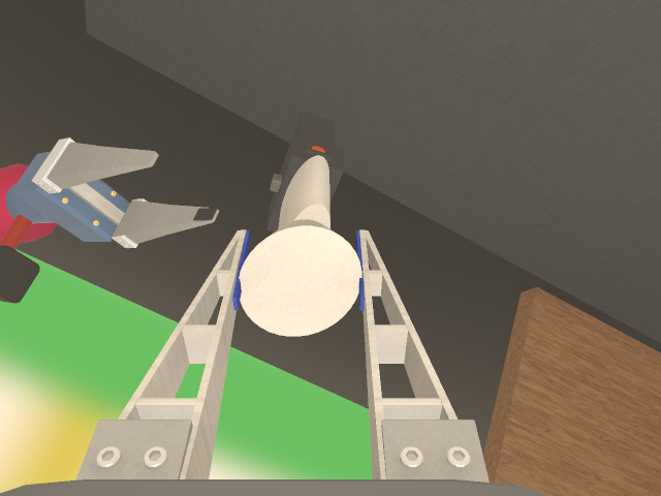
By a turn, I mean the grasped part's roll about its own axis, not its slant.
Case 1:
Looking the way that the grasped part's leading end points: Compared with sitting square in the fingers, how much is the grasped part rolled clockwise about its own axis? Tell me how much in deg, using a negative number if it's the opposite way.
19
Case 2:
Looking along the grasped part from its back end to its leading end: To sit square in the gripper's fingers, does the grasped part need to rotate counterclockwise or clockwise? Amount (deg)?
19° counterclockwise
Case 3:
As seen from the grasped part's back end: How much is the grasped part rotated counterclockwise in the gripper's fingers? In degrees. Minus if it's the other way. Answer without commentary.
-19
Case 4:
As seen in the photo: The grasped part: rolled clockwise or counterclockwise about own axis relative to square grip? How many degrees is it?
19° clockwise
